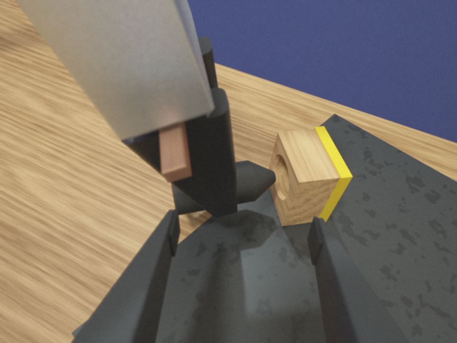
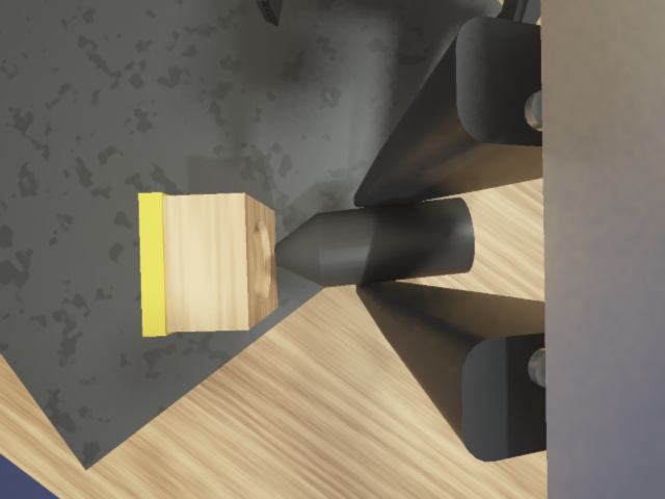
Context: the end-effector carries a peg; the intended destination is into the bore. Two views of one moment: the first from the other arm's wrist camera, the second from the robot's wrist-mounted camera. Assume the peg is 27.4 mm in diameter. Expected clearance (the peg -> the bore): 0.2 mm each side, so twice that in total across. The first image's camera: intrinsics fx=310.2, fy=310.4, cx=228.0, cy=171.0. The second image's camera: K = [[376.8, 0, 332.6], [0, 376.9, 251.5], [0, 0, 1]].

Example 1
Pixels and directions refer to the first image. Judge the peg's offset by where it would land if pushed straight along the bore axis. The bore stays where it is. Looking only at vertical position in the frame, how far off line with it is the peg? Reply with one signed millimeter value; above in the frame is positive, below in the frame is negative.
+0.8 mm
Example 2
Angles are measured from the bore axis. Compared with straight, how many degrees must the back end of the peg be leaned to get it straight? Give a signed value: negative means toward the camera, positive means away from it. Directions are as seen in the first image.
+2.6°
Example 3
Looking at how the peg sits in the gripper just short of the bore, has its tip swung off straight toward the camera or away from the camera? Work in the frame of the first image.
Its tip has swung 2.6° away from the camera.
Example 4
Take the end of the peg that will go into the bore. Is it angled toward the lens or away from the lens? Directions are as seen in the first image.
Away from the lens
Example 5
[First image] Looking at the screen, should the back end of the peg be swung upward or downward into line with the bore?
upward
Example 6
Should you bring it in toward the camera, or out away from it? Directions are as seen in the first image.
Out away from it
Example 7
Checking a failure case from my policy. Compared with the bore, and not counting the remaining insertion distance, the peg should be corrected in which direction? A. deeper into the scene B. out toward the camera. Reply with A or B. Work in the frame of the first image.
A
